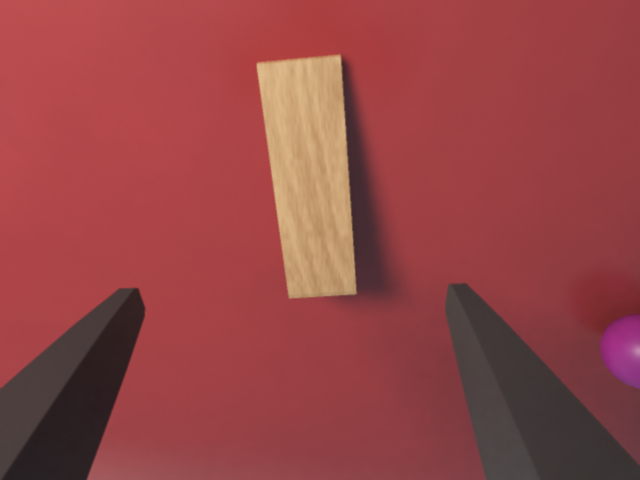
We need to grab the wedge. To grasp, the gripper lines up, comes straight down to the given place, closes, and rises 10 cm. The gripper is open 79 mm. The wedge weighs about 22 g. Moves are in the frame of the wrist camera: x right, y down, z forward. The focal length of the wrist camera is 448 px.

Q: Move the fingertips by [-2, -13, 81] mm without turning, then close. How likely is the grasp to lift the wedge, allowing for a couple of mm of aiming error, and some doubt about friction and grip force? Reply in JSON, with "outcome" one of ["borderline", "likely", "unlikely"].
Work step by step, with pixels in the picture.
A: Open fingertips: [209, 246] and [389, 243]
Their height above the table: 10 mm
Way in: clear.
The fingers overlap it by 8 mm from their tips.
Width at the pads: 29 mm
Once gripped, the pads press on it head-on.
Weight: about 22 g
Center of mass: [315, 211], 15 mm horizontally from the middle of where it's gripped
The pads can hold that.
Answer: {"outcome": "likely"}

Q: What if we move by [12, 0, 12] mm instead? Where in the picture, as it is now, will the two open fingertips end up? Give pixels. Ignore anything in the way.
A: [200, 292] and [477, 289]

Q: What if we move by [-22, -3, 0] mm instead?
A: [57, 287] and [359, 283]

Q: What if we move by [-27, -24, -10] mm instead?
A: [14, 203] and [344, 197]

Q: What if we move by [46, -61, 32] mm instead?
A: [319, 102] and [559, 97]

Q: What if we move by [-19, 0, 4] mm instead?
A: [75, 296] and [369, 292]

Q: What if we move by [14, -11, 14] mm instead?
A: [207, 253] and [480, 248]
